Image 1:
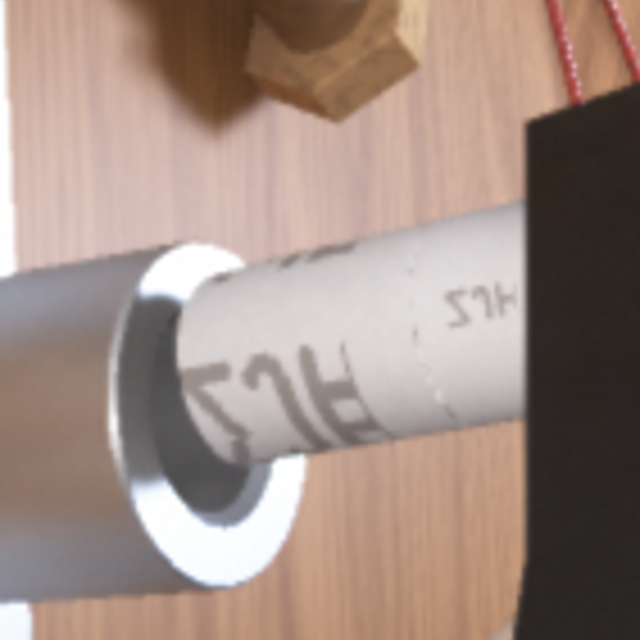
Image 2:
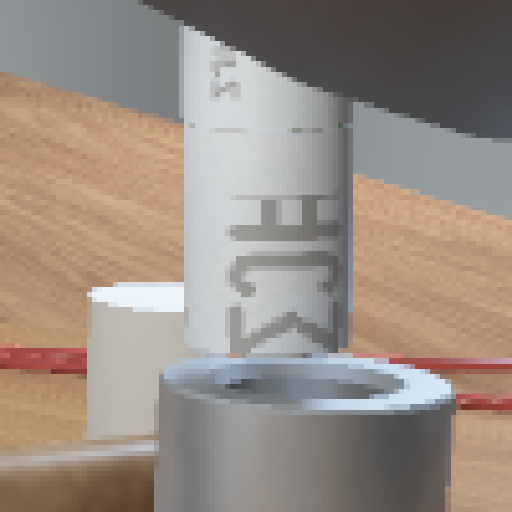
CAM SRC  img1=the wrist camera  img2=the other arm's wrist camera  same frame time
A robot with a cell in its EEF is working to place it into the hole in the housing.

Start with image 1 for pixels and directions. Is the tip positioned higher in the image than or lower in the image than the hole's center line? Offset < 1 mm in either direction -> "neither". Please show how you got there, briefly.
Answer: Tip at (231, 368), hole at (218, 412)
Gap along the axis ≈ 2.7 mm
Pushed straight in, it lands at (199, 373)
Its miss has a component of 41.1 px toward the top of the picture
Scale that way ≈ 13.61 px/mm
Offset = 41.1 / 13.61 = 3.0 mm
Answer: higher

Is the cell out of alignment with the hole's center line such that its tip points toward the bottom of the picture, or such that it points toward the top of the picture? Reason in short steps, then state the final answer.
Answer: Tip at (231, 368)
20 mm back along its center line: (476, 319)
If it were straight, that would be at (479, 335)
The difference has a component of 16.2 px toward the top of the picture
At about 14.85 px/mm, that's 16.2 / 14.85 = 1.1 mm
Its rear end leans asin(1.1 / 20) = 3° that way, so its tip points toward the bottom of the picture
Answer: down

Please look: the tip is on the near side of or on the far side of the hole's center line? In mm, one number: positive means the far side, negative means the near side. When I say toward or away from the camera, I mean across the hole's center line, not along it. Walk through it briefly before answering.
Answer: Image 1: tip at (231, 368), hole at (218, 412)
Image 2: tip at (268, 346), hole at (307, 379)
Let g be the gap along the axis, d the offset away from image 1's camera, and s the offset downward in image 1
s ≈ -3.0 mm
In image 1 it looks 1.3 mm out along the axis: 0.84 g + 0.55 d + 0.01 s = 1.3
In image 2 it looks 2.6 mm out along the axis: 0.98 g + 0.17 d - 0.08 s = 2.6
Solving: g = 2.7 mm, d = -1.7 mm
Answer: -1.7

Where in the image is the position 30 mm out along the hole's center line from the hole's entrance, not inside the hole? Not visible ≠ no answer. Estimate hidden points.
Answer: (595, 365)

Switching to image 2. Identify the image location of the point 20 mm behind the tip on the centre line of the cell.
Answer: (268, 109)

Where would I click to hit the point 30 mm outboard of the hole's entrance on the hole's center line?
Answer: (327, 23)

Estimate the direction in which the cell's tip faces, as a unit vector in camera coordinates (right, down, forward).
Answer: [0.00, 0.96, 0.27]

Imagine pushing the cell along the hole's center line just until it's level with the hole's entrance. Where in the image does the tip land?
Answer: (267, 378)
